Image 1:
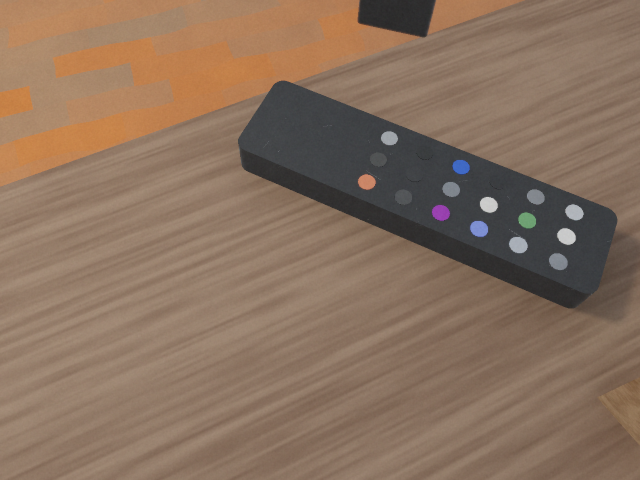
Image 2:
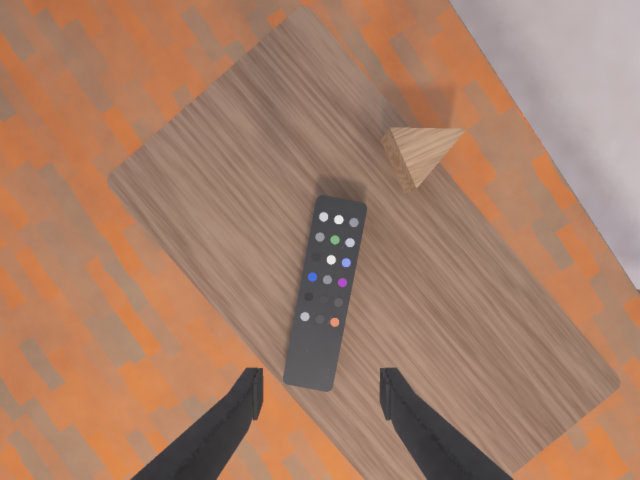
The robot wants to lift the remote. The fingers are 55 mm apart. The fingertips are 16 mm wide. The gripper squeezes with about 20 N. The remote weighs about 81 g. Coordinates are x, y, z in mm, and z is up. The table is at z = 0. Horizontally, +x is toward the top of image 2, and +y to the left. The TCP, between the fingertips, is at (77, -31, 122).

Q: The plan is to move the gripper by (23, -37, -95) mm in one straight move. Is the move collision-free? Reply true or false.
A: true

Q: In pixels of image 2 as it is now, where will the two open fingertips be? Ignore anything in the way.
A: (333, 294) and (406, 294)
